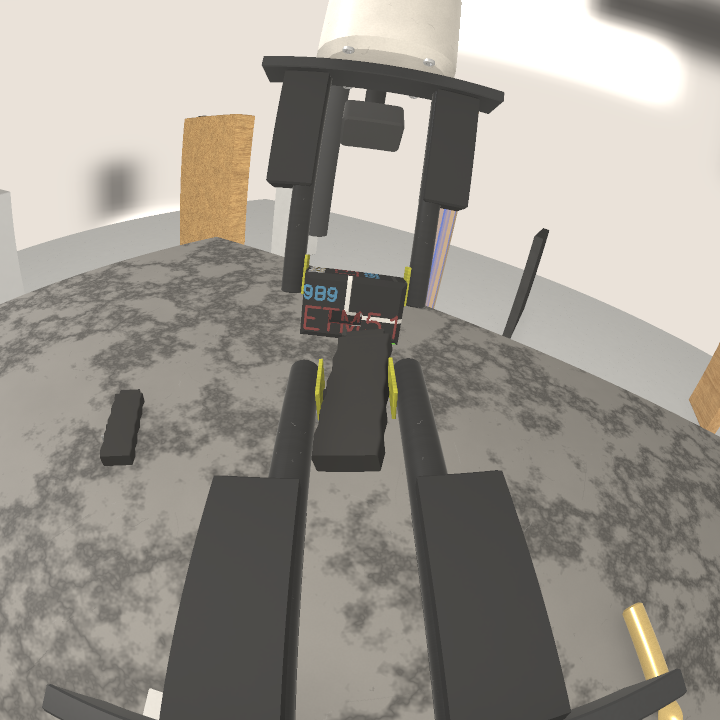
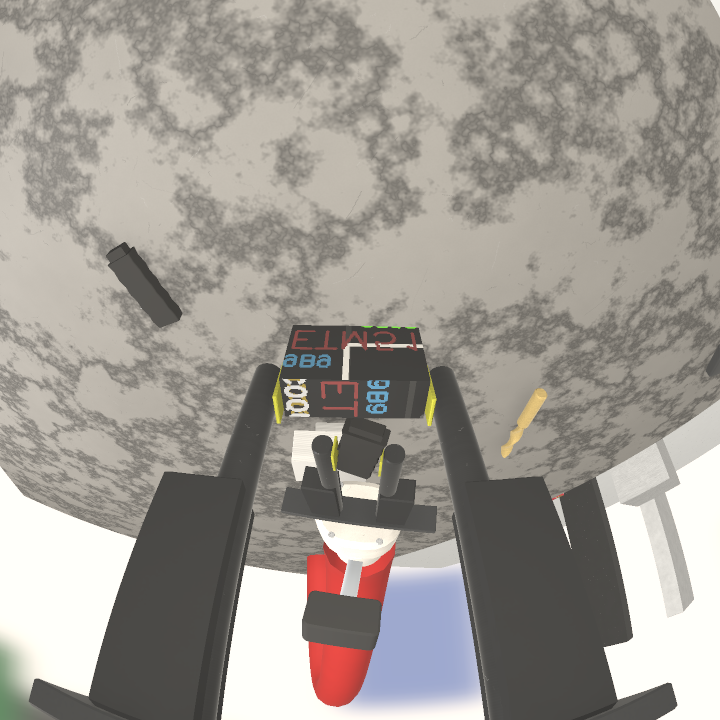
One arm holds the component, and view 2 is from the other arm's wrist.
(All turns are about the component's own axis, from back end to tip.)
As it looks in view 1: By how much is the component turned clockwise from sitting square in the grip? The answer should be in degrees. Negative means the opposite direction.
-10
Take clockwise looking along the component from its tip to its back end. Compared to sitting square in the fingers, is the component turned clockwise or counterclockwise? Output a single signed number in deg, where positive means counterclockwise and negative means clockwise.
-10
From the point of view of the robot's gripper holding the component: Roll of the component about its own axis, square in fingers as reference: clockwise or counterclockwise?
counterclockwise
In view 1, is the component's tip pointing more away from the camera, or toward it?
away
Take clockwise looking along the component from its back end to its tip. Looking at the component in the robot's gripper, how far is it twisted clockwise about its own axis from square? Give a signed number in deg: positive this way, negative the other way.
-10
